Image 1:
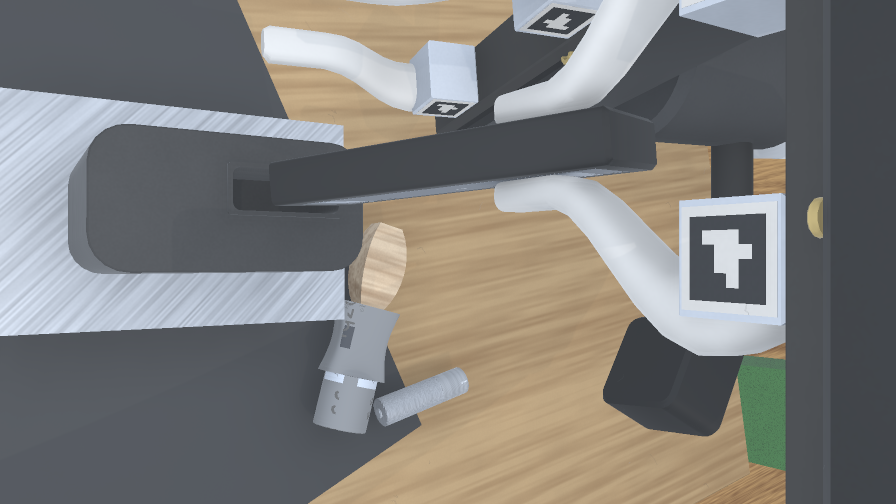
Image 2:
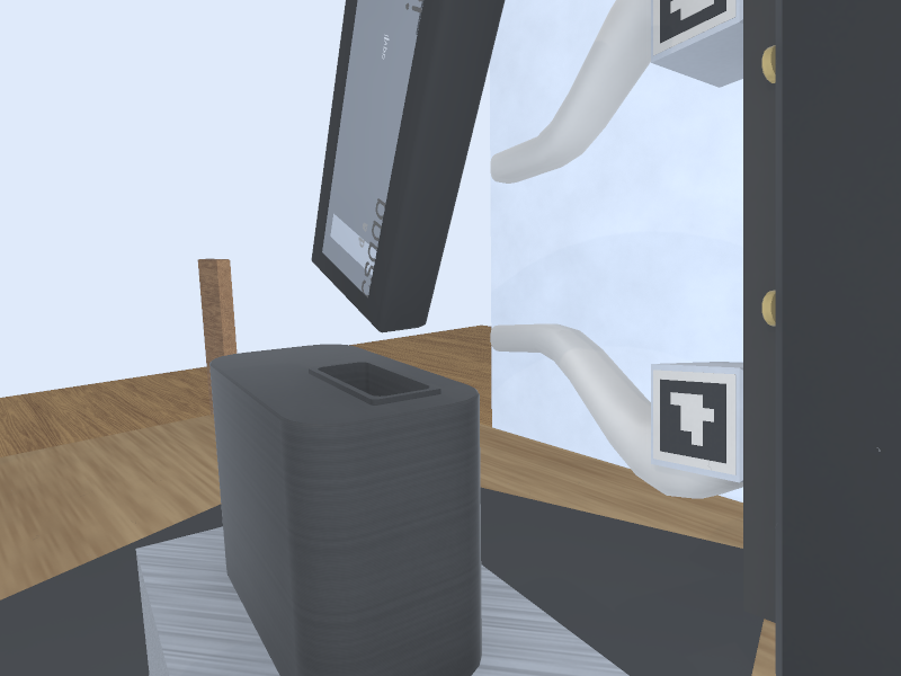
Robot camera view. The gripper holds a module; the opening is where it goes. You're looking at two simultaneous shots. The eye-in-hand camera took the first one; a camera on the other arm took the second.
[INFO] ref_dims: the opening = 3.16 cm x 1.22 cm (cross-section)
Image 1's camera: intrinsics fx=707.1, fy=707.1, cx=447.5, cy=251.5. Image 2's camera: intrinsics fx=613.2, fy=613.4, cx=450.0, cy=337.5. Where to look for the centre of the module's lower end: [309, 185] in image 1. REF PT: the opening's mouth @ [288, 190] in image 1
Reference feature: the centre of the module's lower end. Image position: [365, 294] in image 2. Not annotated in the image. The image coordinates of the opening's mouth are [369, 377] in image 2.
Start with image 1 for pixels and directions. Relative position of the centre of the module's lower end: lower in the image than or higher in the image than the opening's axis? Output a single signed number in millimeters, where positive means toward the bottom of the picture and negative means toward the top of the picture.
0

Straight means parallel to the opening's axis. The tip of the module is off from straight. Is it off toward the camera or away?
toward

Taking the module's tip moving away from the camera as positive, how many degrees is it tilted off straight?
-23.8°

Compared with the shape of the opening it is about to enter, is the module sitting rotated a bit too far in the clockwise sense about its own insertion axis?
No

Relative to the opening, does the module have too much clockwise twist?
No.

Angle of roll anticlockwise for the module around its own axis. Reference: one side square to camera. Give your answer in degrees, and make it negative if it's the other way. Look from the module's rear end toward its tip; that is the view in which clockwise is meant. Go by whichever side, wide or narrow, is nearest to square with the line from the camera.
-6.3

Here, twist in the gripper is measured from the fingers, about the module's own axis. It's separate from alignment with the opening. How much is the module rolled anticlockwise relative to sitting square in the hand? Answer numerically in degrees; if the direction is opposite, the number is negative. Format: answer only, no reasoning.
3.8
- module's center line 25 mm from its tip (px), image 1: [383, 174]
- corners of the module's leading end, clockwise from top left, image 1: [268, 166], [343, 170], [346, 201], [271, 202]
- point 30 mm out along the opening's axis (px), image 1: [329, 178]
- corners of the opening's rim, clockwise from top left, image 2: [314, 368], [364, 361], [434, 387], [376, 397]
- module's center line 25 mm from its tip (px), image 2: [387, 173]
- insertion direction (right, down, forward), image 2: [0.02, 0.99, 0.16]
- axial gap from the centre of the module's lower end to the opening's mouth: 17 mm
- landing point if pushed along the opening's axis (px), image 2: [368, 377]
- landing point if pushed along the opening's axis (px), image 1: [287, 191]
